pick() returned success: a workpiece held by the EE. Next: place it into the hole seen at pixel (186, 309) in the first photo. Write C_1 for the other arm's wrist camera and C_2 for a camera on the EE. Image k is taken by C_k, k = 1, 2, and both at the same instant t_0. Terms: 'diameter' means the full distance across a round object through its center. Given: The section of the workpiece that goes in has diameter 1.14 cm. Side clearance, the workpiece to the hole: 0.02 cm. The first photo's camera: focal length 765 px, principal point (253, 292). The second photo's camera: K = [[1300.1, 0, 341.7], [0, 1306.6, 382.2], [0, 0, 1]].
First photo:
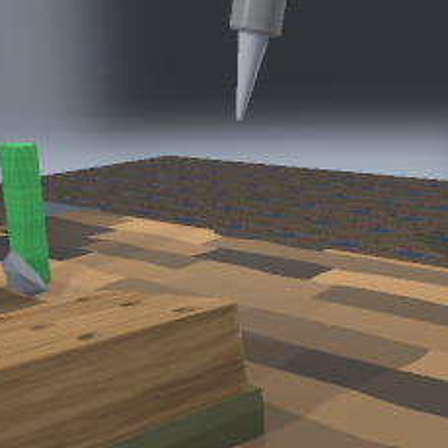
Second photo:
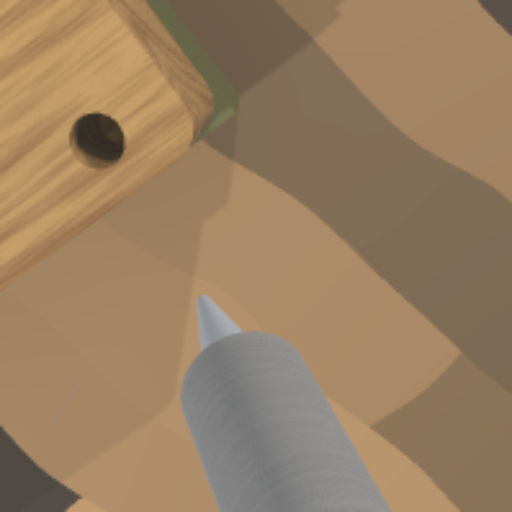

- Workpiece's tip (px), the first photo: (239, 120)
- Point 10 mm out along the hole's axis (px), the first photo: (183, 285)
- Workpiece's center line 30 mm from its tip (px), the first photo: (253, 36)
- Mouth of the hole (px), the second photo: (97, 141)
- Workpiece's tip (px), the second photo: (203, 301)
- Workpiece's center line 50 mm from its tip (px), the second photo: (275, 453)
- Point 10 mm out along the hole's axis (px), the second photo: (87, 149)
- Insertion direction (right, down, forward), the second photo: [0.02, -0.34, 0.94]
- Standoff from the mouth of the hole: 71.0 mm
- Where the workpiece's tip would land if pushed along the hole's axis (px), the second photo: (243, 209)
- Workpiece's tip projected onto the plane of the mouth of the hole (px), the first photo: (264, 304)
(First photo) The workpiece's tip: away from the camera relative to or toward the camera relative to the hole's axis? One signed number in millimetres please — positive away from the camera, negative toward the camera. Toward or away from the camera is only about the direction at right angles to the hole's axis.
-14.0
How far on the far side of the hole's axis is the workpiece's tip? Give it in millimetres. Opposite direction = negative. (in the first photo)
-14.0
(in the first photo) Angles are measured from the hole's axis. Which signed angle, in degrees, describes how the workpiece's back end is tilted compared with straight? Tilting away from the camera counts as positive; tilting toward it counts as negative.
-8°
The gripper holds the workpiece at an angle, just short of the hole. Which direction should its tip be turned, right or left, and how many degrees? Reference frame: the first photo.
Right, 18 degrees
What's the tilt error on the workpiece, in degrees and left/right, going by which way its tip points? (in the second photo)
17° left
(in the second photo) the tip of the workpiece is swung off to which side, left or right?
left
